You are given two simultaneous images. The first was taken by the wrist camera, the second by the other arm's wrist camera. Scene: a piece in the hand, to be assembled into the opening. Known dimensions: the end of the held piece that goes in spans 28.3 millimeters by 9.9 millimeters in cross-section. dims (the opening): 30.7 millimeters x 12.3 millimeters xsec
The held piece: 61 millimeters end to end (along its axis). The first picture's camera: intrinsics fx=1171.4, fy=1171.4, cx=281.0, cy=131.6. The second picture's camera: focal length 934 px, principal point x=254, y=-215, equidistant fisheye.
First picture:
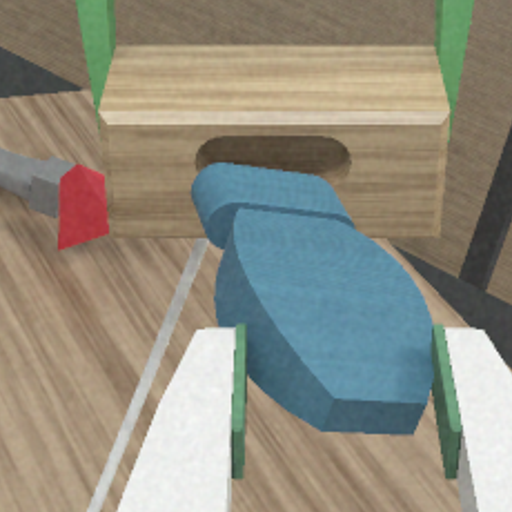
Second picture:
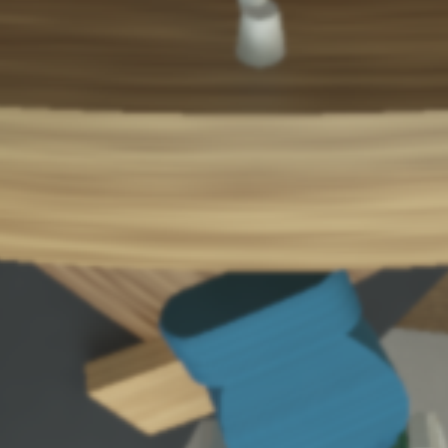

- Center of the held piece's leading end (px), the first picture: x=262, y=190
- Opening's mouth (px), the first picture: x=273, y=162
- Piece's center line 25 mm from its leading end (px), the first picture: x=300, y=268
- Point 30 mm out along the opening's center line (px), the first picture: x=271, y=255
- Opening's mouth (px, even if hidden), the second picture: x=260, y=217
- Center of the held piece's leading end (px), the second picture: x=247, y=288
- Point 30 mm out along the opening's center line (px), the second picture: x=261, y=333
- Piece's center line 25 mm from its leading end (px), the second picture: x=292, y=372
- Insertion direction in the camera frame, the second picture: [-0.01, -0.91, -0.41]
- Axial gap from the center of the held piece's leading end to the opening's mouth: 14 mm
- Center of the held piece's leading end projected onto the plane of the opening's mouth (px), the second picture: x=246, y=231
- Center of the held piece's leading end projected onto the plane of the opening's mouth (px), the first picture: x=263, y=151
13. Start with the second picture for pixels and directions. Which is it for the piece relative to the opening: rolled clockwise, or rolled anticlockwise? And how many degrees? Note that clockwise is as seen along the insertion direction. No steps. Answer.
18 degrees clockwise
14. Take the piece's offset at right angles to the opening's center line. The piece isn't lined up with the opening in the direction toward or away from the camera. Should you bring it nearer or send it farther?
Farther
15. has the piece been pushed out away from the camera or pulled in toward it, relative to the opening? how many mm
pulled in toward the camera, 3 mm
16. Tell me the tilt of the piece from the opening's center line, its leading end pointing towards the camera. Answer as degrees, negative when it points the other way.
-1
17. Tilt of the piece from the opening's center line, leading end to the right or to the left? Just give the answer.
Left
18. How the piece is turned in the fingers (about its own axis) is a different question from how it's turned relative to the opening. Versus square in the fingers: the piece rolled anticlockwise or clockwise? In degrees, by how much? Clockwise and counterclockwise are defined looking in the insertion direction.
18 degrees clockwise
